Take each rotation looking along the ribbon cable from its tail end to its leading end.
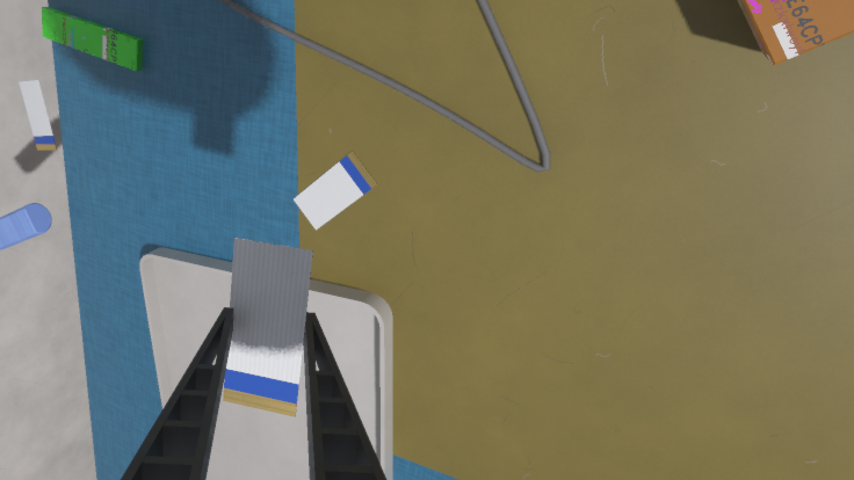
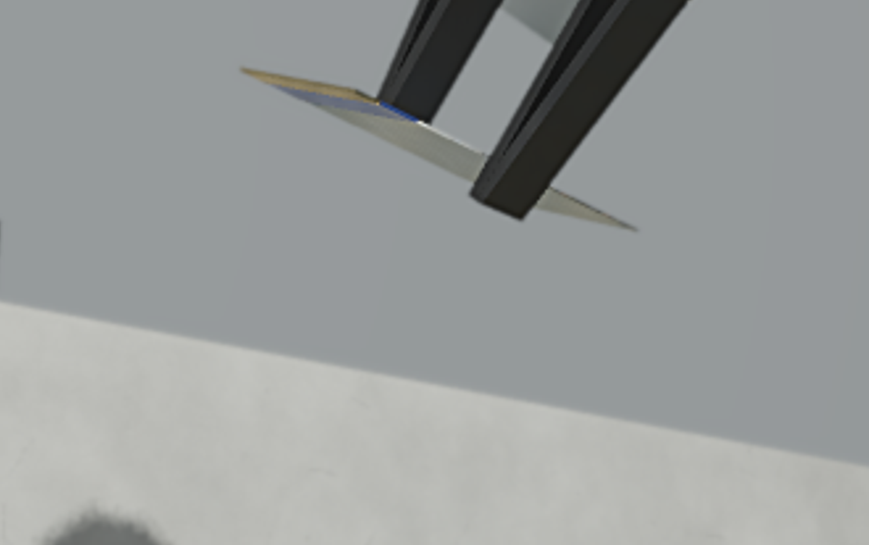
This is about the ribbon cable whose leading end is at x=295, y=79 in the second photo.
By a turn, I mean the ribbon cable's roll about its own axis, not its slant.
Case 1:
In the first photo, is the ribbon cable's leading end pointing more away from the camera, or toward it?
Away
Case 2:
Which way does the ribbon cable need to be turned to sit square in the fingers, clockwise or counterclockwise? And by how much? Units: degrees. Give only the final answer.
Counterclockwise, 15 degrees
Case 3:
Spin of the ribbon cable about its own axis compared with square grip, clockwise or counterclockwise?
Clockwise
